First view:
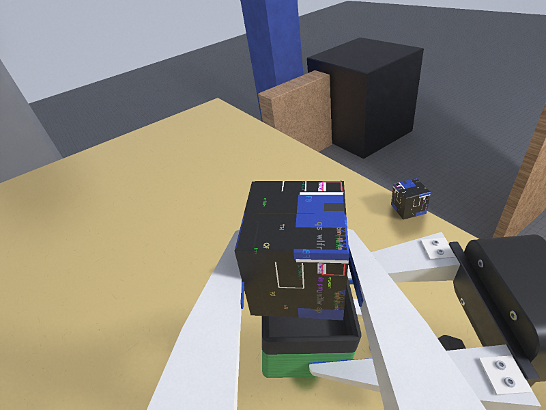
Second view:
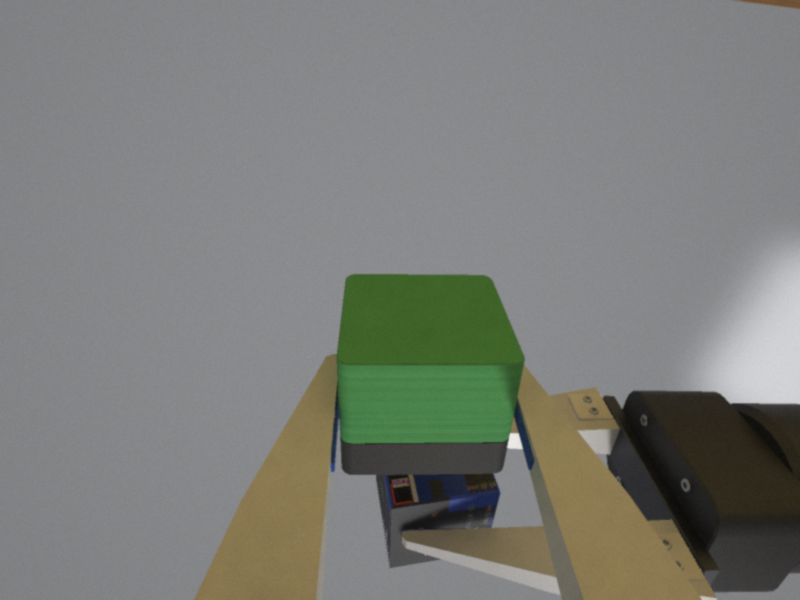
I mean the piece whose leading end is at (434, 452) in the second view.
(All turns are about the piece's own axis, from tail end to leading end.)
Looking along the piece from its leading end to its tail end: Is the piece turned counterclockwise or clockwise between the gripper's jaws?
counterclockwise
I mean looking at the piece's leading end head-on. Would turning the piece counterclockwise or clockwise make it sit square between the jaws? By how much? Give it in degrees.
clockwise, 8°
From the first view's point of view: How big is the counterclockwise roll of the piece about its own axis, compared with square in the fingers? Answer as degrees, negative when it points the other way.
-8
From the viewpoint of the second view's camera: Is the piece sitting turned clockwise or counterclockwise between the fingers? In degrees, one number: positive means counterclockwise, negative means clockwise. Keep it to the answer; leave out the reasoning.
8
